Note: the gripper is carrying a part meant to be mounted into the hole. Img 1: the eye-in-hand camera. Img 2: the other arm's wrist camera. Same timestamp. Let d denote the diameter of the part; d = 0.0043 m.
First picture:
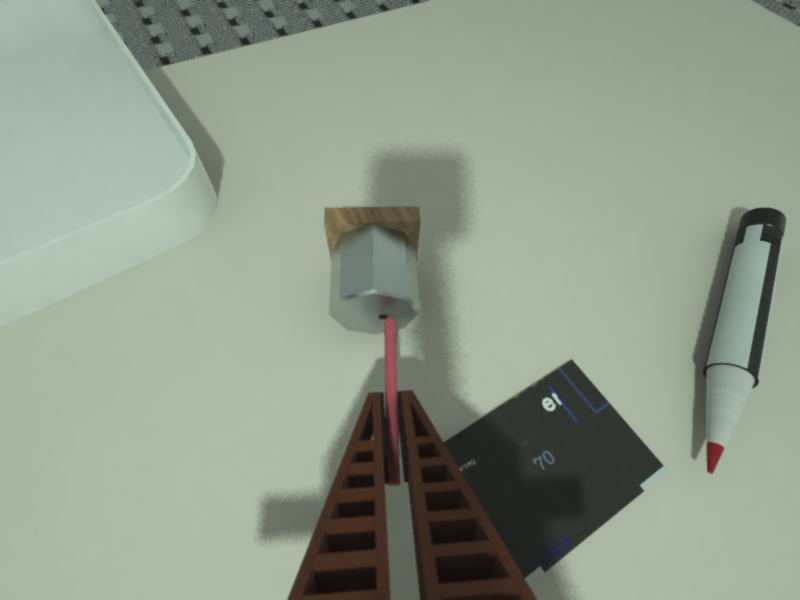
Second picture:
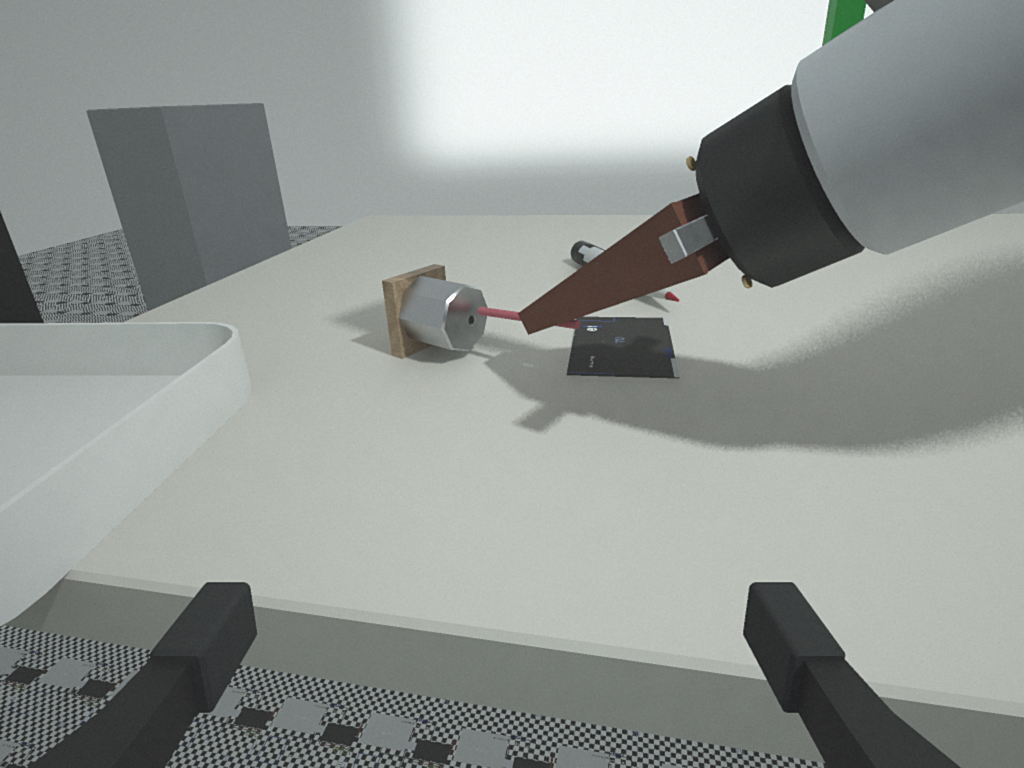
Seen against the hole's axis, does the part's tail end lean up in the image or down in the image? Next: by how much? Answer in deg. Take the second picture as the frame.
3° up
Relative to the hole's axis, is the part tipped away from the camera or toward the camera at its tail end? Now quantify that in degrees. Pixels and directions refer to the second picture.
2° toward
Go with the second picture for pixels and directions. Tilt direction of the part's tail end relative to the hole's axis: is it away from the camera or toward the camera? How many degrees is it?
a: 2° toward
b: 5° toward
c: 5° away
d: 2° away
a
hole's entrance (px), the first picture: [383, 317]
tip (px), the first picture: [389, 318]
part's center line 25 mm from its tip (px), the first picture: [390, 377]
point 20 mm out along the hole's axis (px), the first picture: [385, 363]
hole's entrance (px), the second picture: [472, 320]
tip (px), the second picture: [478, 310]
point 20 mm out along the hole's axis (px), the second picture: [501, 327]
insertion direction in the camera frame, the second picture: [-0.79, -0.23, 0.57]
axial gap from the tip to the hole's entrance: 3 mm
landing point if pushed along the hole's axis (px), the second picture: [474, 309]
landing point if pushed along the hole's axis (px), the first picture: [389, 311]
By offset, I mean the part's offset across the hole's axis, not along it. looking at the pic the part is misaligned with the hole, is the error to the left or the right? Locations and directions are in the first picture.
to the right
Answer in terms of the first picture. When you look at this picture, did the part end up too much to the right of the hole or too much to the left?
right
